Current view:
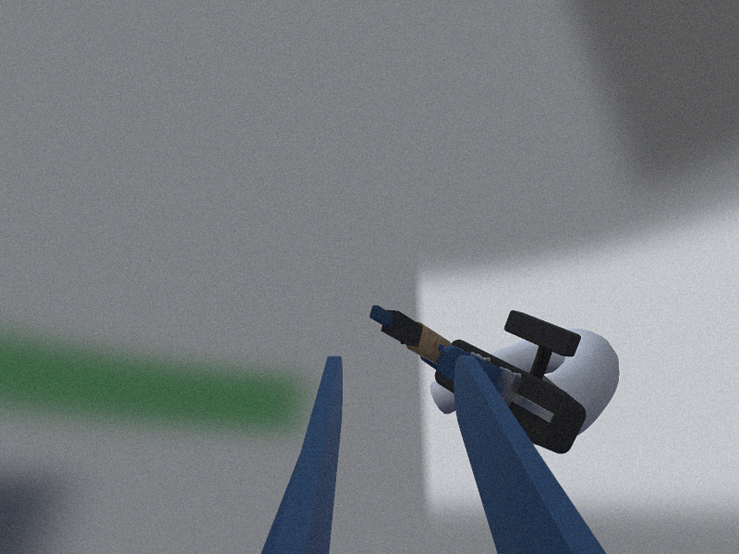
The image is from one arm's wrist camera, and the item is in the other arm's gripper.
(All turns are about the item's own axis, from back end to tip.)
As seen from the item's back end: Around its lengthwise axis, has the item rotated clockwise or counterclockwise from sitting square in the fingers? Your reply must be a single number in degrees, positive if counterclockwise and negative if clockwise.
-18
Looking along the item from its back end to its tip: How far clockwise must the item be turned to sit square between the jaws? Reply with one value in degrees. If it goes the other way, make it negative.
-18
